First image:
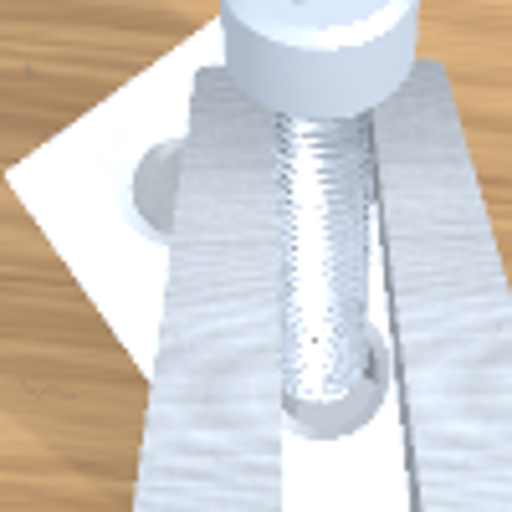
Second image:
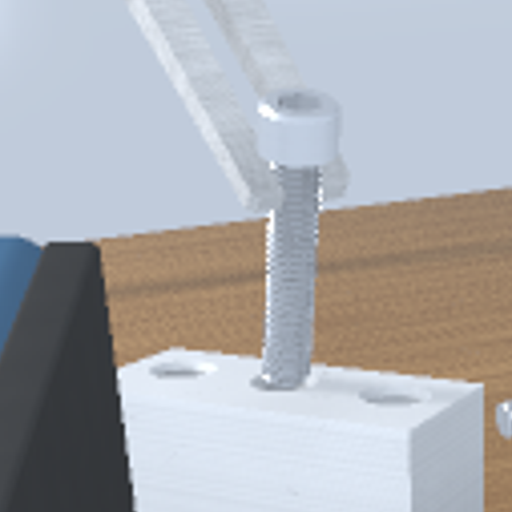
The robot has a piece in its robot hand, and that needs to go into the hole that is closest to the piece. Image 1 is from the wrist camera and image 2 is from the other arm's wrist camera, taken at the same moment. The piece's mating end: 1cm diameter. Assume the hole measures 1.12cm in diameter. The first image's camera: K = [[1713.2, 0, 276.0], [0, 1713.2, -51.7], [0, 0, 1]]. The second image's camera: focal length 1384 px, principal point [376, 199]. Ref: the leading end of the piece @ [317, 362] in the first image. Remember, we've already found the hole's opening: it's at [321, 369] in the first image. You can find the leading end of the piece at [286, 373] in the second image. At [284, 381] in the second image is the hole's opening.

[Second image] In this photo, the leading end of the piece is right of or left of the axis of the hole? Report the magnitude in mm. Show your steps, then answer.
Tip at [286, 373], hole at [284, 381]
Gap along the axis ≈ 1.7 mm
Pushed straight in, it lands at [286, 382]
Its miss has a component of 2.2 px right
Scale that way ≈ 4.89 px/mm
Offset = 2.2 / 4.89 = 0.4 mm
Answer: Right, 0.4 mm
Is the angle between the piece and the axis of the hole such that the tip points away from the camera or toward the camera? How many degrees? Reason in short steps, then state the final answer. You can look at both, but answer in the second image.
If it were straight, the piece would be seen about 75° from end-on
It's seen about 55° from end-on
Its rear end leans 75 - 55 = 20° toward the camera, so its tip points away from the camera
Answer: Away, 20°
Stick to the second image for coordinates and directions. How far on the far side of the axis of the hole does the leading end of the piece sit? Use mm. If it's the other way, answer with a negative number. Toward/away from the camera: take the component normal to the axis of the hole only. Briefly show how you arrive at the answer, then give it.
Tip at [286, 373], hole at [284, 381]
Gap along the axis ≈ 1.7 mm
Pushed straight in, it lands at [286, 382]
Its miss has a component of 0.5 px toward the camera
Scale that way ≈ 1.27 px/mm
Offset = 0.5 / 1.27 = 0.4 mm
Answer: -0.4
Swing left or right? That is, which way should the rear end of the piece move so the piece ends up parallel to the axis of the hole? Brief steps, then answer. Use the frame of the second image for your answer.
Tip at [286, 373]
50 mm back along its center line: [297, 153]
If it were straight, that would be at [280, 130]
The difference has a component of 15.7 px right
At about 5.17 px/mm, that's 15.7 / 5.17 = 3.0 mm
Its rear end leans asin(3.0 / 50) = 3° that way, so its tip points left
Answer: Left
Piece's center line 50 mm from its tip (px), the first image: [319, 50]
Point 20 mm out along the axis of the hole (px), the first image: [306, 334]
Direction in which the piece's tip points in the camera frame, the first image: [0.02, 0.68, 0.73]
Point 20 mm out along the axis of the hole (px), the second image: [281, 285]
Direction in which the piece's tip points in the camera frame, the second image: [-0.07, 0.89, 0.46]
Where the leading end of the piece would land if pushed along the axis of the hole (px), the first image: [319, 364]
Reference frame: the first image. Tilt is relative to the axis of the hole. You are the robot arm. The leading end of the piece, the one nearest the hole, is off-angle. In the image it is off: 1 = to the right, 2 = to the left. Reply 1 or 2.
2
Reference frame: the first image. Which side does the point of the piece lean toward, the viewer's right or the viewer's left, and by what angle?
The viewer's left, 4°
